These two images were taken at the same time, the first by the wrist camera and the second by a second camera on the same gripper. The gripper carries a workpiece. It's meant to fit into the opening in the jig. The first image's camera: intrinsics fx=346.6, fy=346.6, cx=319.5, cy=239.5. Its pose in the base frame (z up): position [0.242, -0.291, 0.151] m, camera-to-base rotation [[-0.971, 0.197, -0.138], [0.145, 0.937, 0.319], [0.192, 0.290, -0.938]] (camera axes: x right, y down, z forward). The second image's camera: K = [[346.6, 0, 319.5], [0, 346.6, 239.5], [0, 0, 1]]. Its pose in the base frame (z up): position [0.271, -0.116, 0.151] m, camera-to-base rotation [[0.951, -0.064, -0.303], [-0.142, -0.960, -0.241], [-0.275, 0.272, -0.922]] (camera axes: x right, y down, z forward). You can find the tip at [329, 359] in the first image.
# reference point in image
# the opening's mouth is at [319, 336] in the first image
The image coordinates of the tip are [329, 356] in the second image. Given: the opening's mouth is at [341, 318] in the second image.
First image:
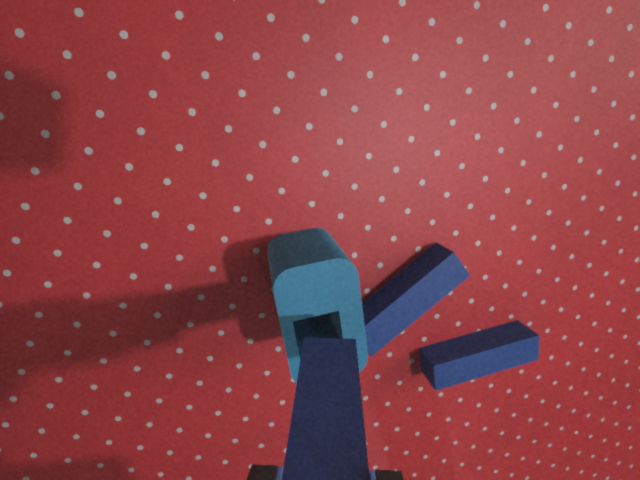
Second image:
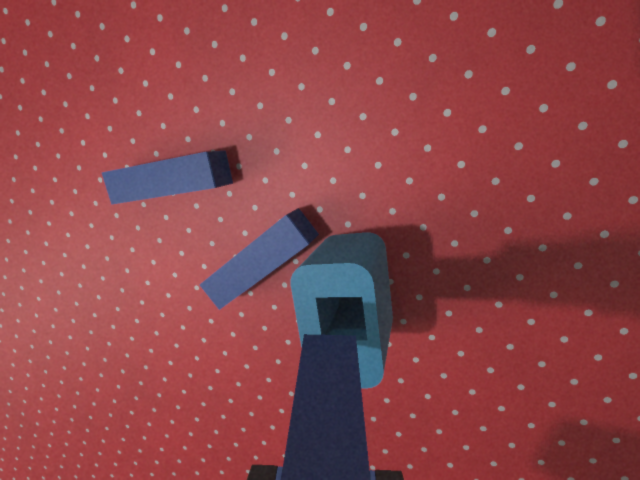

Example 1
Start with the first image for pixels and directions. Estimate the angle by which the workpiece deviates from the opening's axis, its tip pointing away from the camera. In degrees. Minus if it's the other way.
4.3

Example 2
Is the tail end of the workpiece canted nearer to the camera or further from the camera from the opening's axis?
Nearer

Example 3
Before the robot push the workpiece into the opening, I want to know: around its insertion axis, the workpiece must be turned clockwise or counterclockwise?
Counterclockwise

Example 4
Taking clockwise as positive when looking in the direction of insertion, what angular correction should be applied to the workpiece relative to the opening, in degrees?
-8.8°

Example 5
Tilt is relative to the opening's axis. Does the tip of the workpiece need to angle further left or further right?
Further left

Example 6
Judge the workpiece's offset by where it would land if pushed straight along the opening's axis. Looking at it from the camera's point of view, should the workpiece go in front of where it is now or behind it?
behind

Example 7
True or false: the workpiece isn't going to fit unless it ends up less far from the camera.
False
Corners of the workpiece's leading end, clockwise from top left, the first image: [305, 337], [354, 339], [352, 380], [305, 378]
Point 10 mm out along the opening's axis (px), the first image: [323, 348]
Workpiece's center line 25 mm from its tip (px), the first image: [328, 403]
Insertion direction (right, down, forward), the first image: [-0.19, -0.29, 0.94]
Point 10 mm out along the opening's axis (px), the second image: [336, 329]
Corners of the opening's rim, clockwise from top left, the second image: [315, 297], [362, 296], [367, 340], [322, 339]
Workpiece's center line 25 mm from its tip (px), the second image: [328, 400]
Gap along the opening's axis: 24.2 mm
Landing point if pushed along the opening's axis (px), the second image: [342, 327]
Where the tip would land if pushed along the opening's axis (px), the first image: [318, 328]
